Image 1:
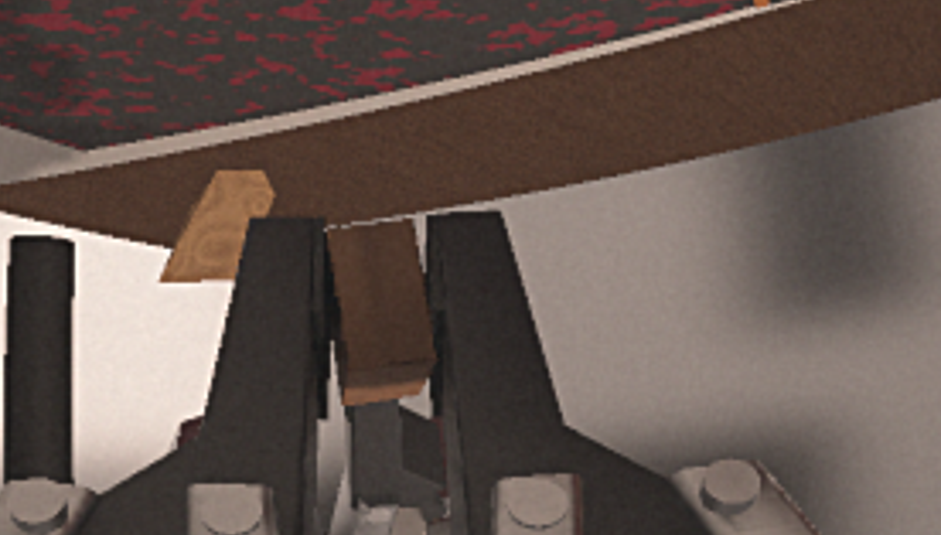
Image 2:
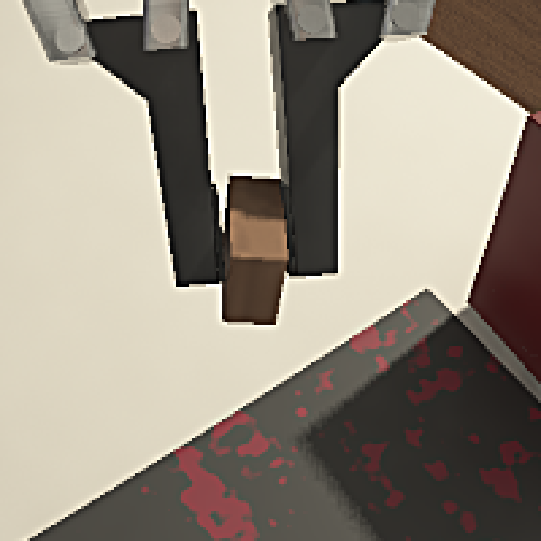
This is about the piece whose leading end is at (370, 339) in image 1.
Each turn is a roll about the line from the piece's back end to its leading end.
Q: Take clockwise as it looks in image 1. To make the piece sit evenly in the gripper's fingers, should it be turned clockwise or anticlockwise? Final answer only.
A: Clockwise
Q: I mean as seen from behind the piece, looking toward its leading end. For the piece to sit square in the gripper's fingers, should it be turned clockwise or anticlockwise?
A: Clockwise
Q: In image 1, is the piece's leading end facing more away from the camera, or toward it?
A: Away
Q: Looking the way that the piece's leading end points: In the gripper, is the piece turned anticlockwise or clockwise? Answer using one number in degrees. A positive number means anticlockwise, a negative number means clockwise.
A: 7.5
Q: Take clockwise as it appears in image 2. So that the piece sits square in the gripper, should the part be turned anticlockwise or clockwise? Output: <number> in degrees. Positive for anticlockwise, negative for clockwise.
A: 7.5
